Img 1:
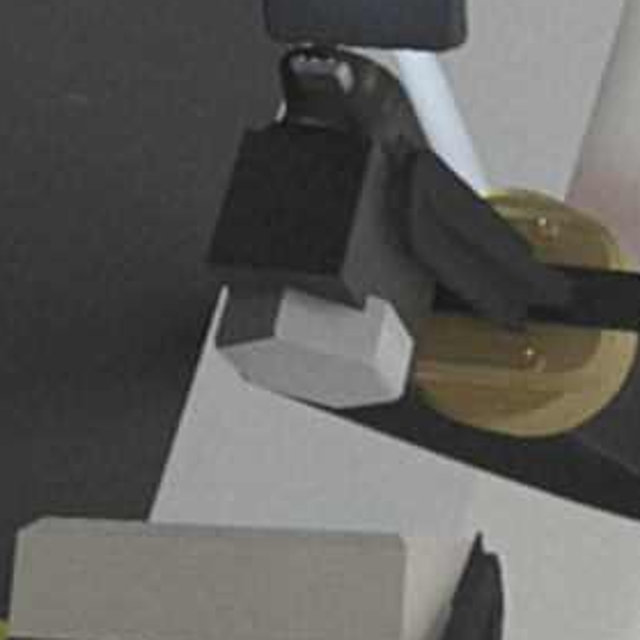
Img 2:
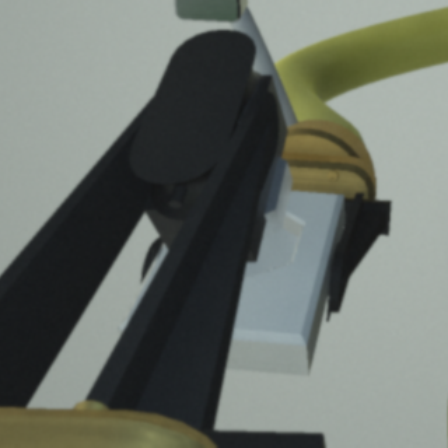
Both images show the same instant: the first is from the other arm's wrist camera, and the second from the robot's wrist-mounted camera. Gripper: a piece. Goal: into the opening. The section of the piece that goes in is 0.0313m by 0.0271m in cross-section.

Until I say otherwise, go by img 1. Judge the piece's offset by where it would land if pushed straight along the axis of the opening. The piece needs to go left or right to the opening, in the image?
Left
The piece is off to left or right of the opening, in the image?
Right
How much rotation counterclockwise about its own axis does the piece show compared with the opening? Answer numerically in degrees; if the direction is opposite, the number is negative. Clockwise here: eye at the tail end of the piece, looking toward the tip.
2
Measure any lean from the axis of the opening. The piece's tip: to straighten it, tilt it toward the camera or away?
Away, by 11°.
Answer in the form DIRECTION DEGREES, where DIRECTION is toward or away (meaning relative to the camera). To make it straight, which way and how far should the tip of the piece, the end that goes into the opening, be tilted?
away 11
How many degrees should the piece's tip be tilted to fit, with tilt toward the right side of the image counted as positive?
9°
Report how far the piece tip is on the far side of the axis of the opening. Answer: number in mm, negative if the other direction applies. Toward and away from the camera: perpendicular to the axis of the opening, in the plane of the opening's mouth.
12
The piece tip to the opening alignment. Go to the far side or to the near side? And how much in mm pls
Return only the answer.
near side, 12 mm
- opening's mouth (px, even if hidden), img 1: (278, 530)
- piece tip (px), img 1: (308, 375)
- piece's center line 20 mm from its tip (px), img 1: (335, 269)
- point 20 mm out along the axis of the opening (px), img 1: (288, 401)
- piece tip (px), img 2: (242, 206)
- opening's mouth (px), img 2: (254, 237)
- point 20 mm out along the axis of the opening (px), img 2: (248, 192)
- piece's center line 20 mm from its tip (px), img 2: (225, 165)
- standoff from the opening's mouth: 26 mm
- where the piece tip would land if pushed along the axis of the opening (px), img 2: (250, 268)
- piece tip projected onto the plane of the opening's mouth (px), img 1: (296, 532)
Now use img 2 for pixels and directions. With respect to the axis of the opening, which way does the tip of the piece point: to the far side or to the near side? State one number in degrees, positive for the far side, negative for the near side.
11
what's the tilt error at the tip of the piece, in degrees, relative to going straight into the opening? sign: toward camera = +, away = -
-11°
